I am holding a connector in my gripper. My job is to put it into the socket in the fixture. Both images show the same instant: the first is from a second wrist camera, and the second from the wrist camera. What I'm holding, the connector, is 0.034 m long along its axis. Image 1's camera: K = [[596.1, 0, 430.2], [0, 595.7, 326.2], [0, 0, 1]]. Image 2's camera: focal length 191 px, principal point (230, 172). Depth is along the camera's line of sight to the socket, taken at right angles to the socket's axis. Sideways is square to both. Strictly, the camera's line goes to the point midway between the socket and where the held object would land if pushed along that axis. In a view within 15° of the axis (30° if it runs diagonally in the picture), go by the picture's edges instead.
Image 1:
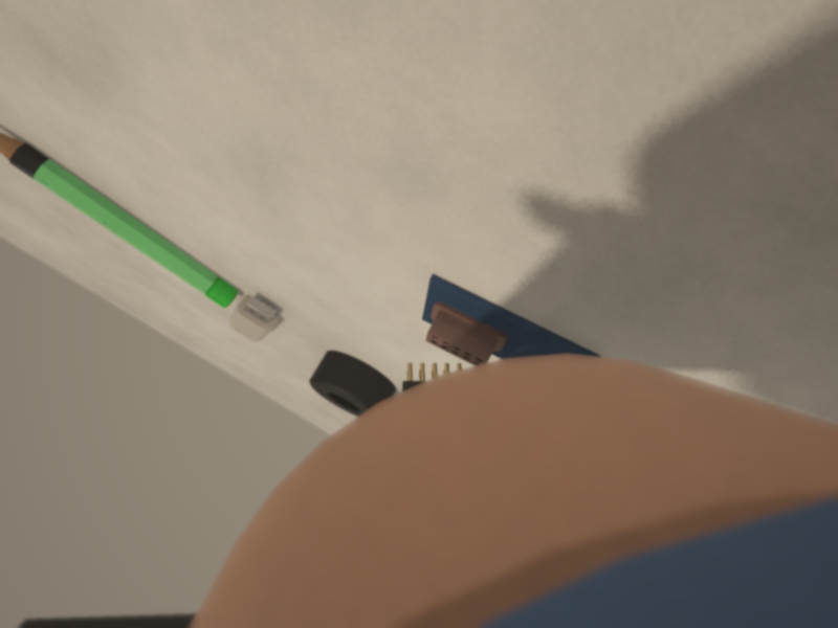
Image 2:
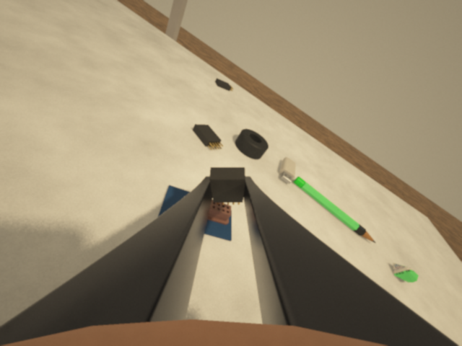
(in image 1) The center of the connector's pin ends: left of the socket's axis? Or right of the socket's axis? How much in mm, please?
3.4 mm left
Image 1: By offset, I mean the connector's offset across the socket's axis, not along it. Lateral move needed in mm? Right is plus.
3.4 mm
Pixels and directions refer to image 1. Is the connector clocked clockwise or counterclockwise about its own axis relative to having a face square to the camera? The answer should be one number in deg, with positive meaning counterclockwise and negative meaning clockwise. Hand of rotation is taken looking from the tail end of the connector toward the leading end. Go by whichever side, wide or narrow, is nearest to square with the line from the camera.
-7
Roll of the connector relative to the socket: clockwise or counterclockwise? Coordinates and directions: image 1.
counterclockwise
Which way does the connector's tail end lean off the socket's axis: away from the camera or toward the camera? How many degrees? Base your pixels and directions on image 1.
18 degrees toward
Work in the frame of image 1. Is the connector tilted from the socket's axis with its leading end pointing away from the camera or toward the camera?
away
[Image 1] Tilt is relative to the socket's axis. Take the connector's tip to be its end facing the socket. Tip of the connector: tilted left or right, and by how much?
Left by 26°
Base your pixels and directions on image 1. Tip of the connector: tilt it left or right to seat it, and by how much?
Right by 26°
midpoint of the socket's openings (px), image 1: (456, 350)
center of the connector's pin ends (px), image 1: (434, 367)
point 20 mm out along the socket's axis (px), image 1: (425, 411)
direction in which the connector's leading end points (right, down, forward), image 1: [-0.04, -0.80, 0.59]
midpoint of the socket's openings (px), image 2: (218, 206)
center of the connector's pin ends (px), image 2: (228, 201)
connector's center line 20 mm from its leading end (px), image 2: (227, 186)
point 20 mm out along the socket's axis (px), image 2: (232, 188)
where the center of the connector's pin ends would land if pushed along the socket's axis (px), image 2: (223, 207)
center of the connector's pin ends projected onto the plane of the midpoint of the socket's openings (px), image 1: (445, 345)
